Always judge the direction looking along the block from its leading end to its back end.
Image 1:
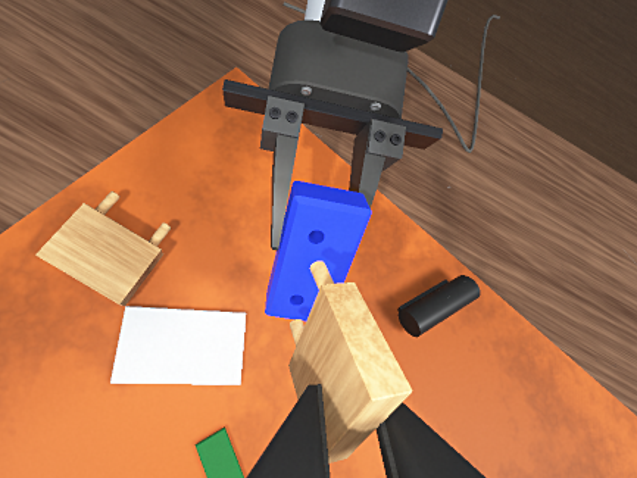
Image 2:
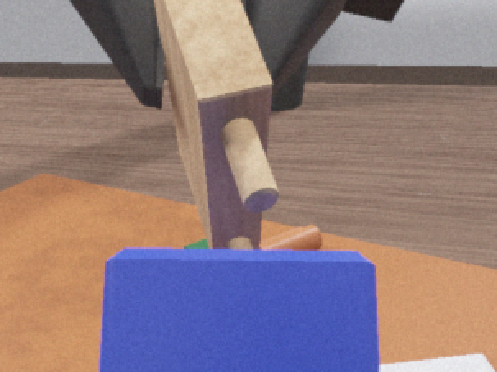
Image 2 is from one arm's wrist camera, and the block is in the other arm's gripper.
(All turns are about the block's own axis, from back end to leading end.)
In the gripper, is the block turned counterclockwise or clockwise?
Counterclockwise
